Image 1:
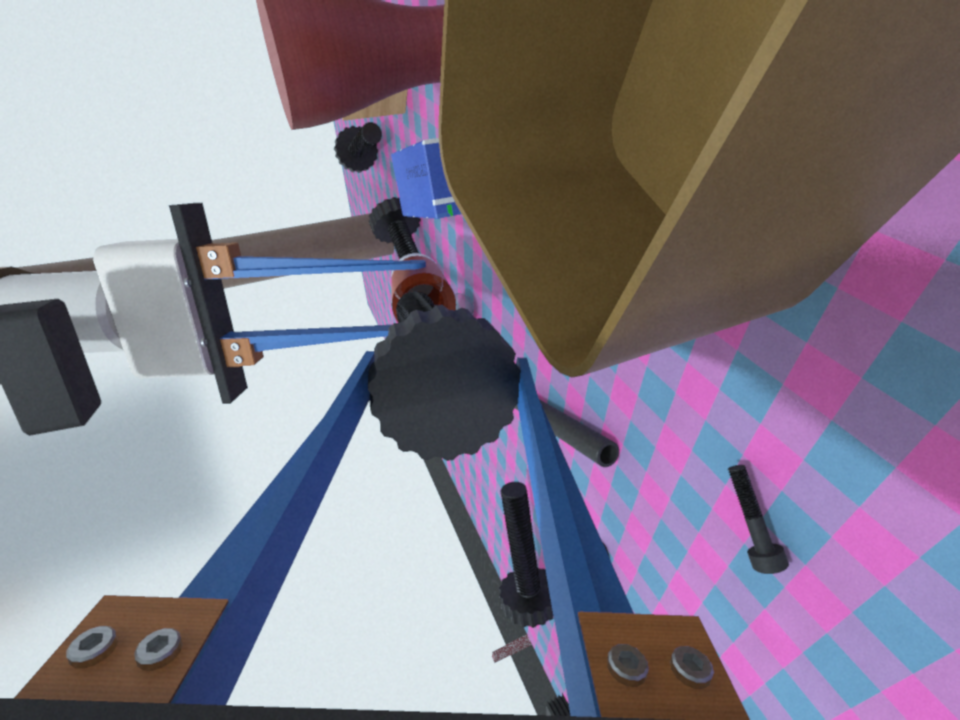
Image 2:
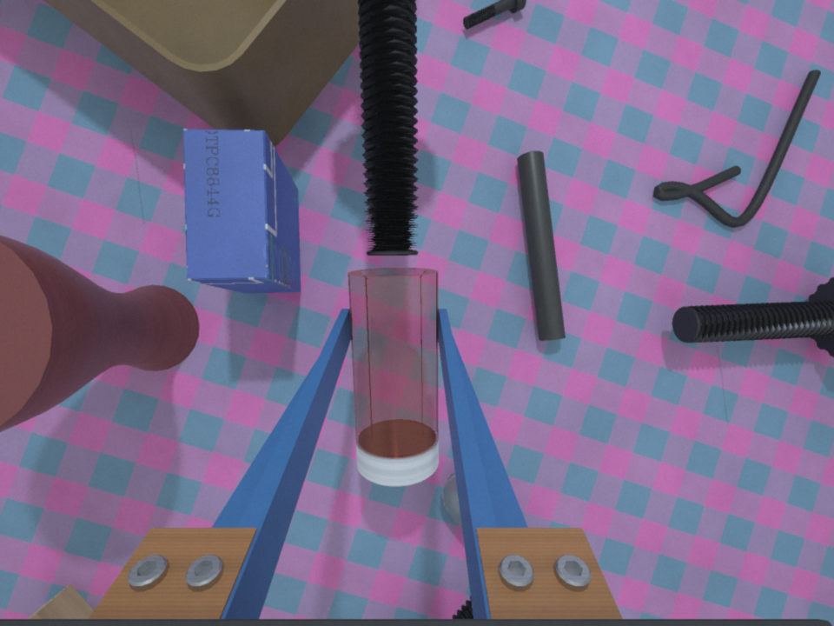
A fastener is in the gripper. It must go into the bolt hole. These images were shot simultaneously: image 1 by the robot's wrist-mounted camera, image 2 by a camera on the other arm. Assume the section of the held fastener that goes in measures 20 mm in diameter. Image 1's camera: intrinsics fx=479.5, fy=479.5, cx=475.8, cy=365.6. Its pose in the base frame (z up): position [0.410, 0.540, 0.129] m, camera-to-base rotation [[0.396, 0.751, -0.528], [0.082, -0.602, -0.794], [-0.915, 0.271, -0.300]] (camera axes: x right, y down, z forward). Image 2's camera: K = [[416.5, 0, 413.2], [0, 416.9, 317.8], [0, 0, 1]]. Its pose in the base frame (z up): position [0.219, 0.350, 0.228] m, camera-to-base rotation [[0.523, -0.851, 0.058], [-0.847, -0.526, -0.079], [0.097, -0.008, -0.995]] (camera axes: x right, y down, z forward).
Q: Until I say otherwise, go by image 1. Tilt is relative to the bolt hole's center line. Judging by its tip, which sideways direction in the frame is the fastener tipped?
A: Left

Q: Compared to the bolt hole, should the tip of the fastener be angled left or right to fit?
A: Right.

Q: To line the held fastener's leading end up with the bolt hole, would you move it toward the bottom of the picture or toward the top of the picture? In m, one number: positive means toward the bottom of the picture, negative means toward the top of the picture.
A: 0.000
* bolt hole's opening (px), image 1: [424, 305]
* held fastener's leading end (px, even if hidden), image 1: [414, 309]
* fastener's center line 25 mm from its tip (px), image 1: [419, 321]
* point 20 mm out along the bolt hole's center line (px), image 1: [427, 314]
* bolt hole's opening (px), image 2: [393, 271]
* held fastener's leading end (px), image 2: [392, 255]
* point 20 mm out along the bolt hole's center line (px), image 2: [391, 218]
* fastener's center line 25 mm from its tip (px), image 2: [390, 184]
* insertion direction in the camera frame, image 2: [0.01, 0.98, 0.21]
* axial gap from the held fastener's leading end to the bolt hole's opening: 0.007 m
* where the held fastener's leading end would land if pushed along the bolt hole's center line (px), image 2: [392, 273]
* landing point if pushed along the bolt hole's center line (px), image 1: [414, 306]

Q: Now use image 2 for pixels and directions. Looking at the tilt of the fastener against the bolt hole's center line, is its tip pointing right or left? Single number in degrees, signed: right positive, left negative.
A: 0

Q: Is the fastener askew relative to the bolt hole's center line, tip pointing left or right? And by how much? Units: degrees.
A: 0°
